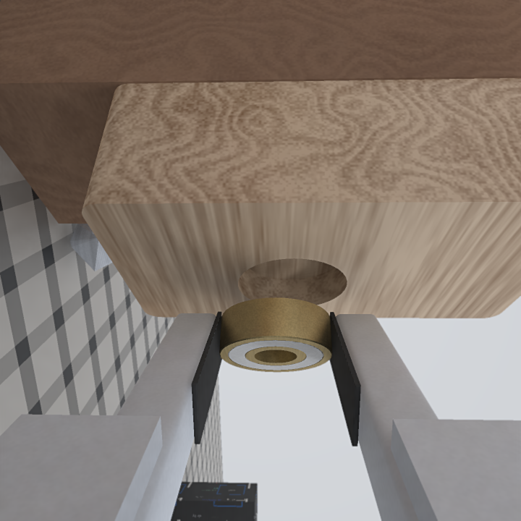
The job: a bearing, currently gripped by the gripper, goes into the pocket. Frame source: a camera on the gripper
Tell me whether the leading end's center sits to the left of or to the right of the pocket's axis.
left
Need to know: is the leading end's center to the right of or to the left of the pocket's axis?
left
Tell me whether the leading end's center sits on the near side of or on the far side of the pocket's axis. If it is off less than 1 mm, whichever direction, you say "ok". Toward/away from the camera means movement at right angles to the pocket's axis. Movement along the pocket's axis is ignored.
far side
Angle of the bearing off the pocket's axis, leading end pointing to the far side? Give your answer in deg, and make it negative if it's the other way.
0.0
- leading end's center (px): (275, 320)
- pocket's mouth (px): (292, 285)
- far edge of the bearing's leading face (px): (276, 339)
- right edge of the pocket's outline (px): (346, 285)
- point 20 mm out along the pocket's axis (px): (293, 352)
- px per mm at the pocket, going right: 3.4
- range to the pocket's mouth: 12.9 cm
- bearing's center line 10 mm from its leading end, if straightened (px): (275, 354)
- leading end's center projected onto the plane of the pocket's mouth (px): (275, 289)
